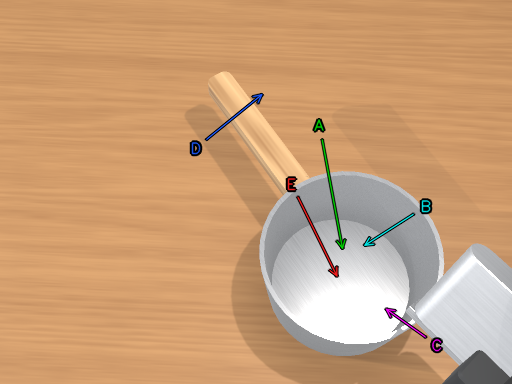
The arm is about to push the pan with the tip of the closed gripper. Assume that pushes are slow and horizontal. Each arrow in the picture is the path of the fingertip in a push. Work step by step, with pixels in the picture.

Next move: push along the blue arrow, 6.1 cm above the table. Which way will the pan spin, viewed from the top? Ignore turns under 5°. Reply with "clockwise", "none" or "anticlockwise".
Center of mass: [338, 264]
Path: [206, 139] to [261, 94]
Looking along the push, its line passes 14.2 cm left of the center of mass.
Pushing on the left turns it clockwise.
Answer: clockwise
